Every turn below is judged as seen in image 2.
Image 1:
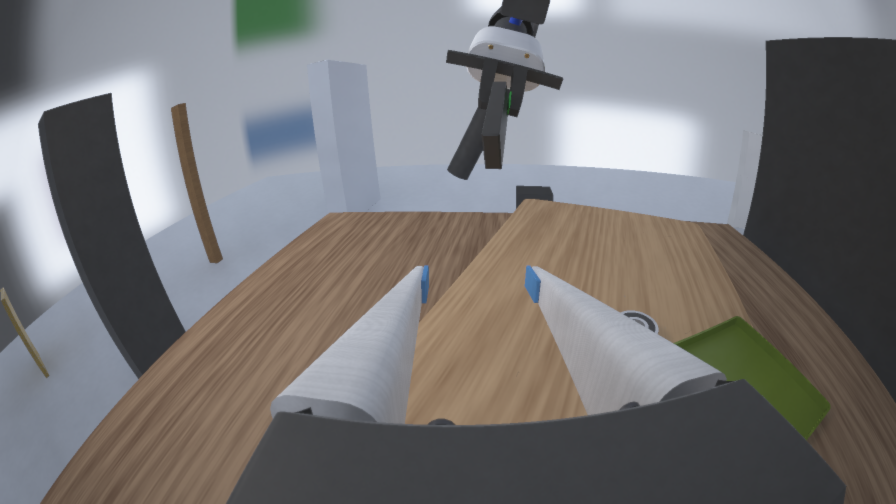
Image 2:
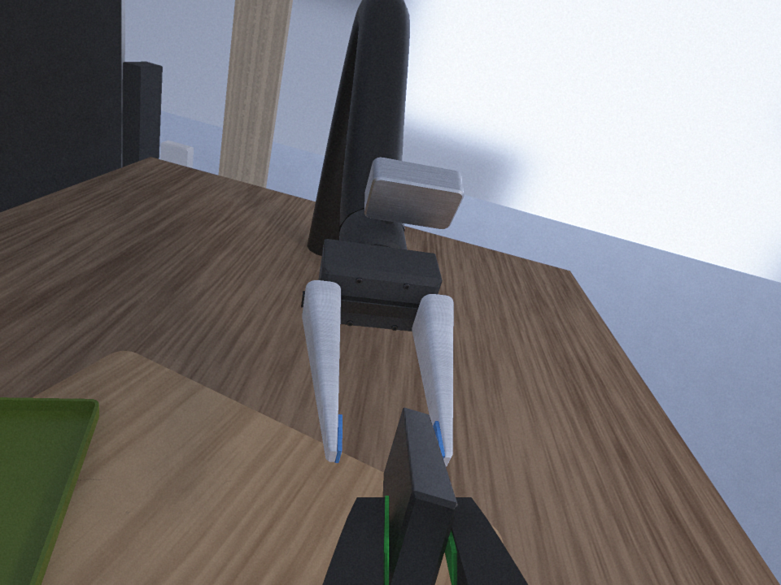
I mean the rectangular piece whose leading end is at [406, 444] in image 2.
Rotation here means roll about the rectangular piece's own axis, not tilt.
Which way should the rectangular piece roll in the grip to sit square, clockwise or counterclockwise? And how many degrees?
counterclockwise, 16°
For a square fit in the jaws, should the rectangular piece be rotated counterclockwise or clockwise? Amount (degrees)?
counterclockwise, 16°
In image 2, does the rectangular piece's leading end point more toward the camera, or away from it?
away
